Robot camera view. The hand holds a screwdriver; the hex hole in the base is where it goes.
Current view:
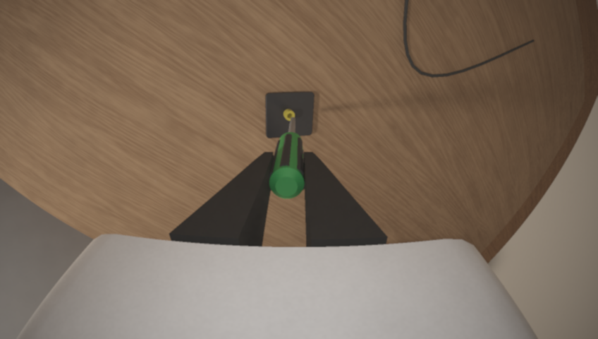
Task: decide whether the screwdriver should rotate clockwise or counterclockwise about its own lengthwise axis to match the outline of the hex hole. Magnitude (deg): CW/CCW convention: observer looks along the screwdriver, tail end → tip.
Unclear from this view: somewhere between 9.0° clockwise and 39.0° counterclockwise. I'd look again from closer, or from another side.

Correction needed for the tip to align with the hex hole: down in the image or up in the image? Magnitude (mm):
down, 0.6 mm

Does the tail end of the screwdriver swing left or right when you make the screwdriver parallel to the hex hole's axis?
right

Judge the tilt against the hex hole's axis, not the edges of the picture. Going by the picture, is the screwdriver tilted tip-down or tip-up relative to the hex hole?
tip-down
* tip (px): (293, 119)
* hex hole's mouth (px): (289, 115)
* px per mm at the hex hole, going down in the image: 1.0
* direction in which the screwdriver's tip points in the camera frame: [0.00, -0.40, 0.92]
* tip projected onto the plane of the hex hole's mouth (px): (289, 115)
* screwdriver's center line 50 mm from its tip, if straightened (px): (309, 140)
